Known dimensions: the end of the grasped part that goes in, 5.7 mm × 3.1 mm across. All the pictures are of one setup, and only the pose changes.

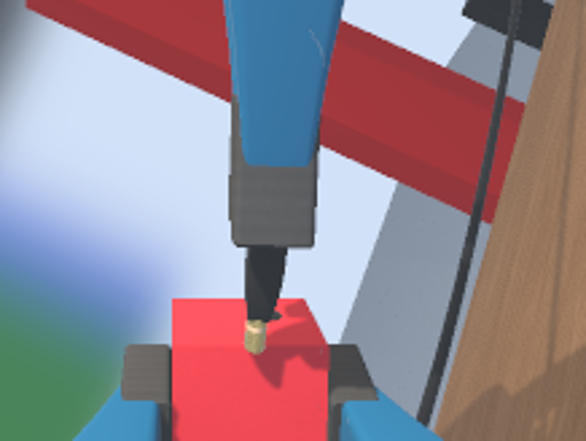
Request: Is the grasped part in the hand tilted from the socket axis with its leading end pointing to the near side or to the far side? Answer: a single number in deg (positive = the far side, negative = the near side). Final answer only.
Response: 0
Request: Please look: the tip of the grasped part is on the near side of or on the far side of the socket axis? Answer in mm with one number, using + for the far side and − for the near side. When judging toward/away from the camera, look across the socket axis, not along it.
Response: -18.5
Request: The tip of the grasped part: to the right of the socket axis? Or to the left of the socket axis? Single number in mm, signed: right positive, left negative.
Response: -2.3

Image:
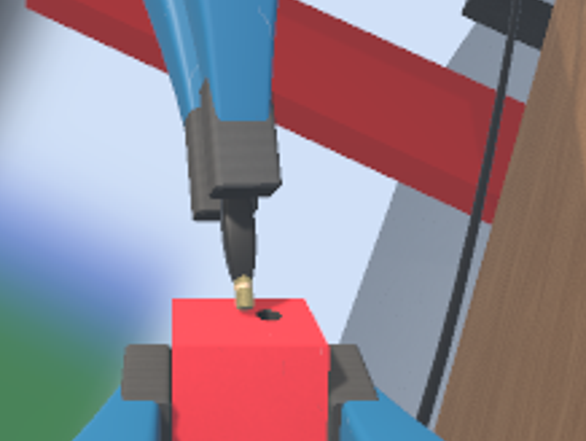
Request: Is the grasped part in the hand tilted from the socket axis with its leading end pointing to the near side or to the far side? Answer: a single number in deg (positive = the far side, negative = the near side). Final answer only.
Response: -23
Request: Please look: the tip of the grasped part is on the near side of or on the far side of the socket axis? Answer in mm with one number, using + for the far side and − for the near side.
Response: -0.5
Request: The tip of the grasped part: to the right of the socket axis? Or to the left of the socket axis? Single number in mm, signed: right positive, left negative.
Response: -4.0
